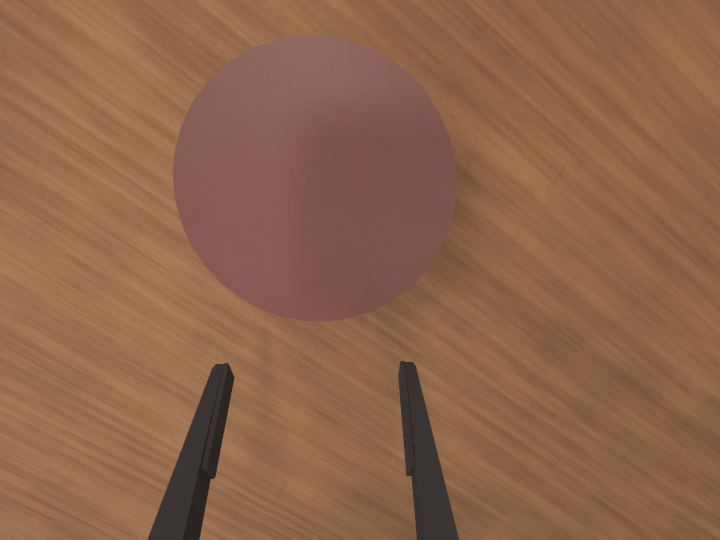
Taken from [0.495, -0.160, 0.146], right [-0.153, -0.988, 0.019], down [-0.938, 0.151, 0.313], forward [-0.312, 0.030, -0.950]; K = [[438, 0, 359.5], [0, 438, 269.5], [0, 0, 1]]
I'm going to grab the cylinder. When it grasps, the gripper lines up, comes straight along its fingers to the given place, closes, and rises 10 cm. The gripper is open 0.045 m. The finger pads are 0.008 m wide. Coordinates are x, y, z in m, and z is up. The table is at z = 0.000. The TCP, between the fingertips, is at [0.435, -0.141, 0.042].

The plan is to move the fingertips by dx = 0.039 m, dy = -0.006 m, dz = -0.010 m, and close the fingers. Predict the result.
A finger hits the cylinder on the way in.

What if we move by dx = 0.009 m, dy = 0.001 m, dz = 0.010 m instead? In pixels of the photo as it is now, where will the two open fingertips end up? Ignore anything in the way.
[206, 358] and [393, 356]

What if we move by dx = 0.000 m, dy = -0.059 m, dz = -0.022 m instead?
[435, 305] and [578, 304]
